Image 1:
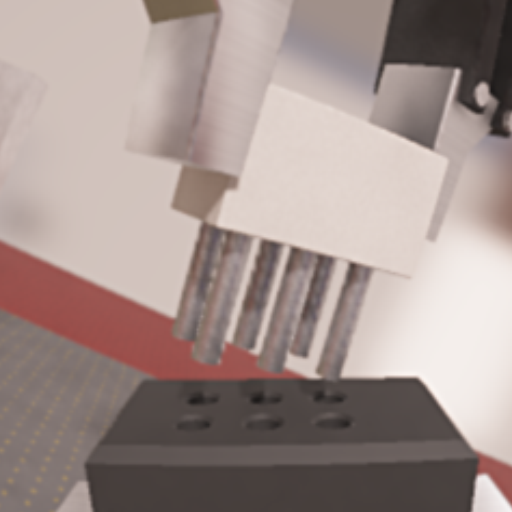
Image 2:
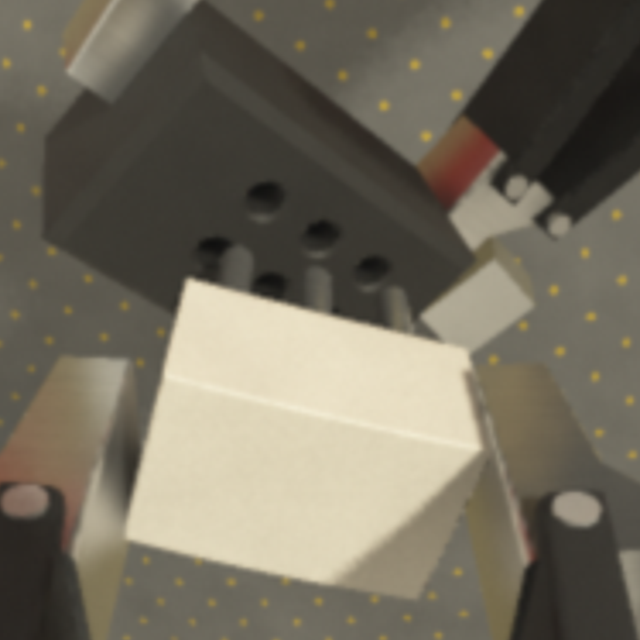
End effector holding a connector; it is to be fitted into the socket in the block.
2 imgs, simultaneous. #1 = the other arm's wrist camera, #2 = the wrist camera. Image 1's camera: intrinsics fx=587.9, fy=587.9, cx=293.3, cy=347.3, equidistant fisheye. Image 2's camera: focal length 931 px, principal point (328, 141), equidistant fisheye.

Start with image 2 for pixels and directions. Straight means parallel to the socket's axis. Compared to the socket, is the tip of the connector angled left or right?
Right.
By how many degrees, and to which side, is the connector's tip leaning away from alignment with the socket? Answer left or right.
10 degrees, right
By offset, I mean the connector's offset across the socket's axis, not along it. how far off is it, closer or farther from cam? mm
farther, 2.4 mm
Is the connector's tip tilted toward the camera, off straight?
No.
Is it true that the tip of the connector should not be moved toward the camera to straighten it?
No
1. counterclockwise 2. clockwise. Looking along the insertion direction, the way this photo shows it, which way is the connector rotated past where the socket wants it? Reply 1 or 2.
1
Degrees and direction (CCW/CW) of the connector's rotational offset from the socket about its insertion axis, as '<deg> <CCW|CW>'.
26 CCW
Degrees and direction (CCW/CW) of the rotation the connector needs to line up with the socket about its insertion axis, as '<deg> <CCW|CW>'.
26 CW
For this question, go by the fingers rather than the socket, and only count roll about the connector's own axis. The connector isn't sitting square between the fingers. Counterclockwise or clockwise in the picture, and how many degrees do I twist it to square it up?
Counterclockwise, 15°
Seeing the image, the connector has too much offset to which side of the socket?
The left
